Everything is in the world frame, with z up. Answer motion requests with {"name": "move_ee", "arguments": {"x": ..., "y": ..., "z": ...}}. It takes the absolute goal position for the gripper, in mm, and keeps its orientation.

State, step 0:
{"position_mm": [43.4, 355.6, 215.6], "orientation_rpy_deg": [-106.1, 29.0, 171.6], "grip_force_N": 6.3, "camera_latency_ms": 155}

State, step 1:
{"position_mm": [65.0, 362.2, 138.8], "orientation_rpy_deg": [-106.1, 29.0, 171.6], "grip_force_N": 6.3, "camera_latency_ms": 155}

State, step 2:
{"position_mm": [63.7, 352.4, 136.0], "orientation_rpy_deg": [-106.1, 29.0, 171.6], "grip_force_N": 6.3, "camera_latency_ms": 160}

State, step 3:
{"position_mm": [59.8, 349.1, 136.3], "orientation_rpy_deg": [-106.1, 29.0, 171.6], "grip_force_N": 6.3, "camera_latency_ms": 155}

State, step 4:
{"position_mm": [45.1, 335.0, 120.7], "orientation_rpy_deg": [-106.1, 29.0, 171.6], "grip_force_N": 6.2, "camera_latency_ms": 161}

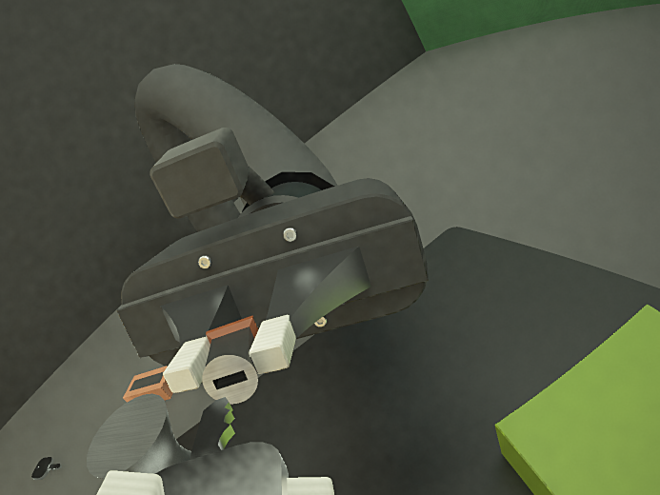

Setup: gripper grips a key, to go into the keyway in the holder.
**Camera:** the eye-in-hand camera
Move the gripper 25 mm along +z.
{"name": "move_ee", "arguments": {"x": 45.1, "y": 335.0, "z": 145.7}}

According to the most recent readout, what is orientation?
[-106.1, 29.0, 171.6]

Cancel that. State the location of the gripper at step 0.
[43.4, 355.6, 215.6]
